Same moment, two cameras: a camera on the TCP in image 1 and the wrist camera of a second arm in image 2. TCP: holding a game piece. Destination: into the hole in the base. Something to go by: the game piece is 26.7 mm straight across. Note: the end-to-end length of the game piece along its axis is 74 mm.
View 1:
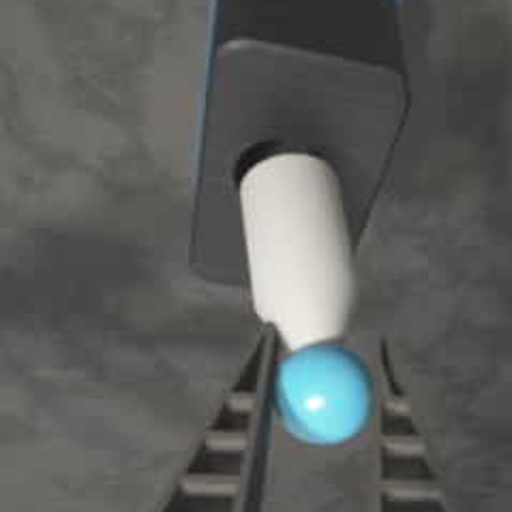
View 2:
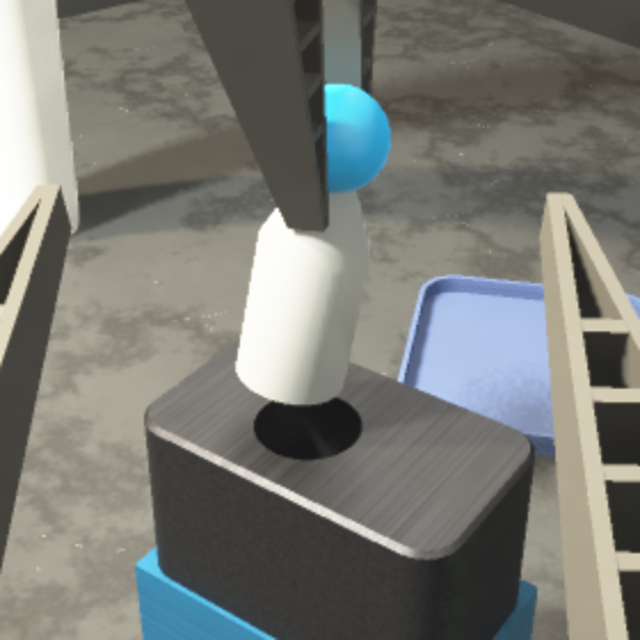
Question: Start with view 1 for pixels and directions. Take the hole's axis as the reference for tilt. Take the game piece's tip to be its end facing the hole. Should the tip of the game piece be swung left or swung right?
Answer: It should be swung right.
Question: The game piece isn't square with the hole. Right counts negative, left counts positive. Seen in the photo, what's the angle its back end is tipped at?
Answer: -7°
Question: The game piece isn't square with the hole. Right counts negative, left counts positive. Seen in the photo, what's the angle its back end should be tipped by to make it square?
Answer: 7°
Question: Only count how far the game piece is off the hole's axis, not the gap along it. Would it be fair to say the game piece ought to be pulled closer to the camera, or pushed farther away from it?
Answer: pushed
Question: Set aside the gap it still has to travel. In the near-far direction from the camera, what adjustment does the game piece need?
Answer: Move it farther from the camera.
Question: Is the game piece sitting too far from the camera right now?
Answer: No
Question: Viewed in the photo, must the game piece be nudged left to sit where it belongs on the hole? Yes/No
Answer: Yes
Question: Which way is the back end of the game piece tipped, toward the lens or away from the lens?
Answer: Away from the lens
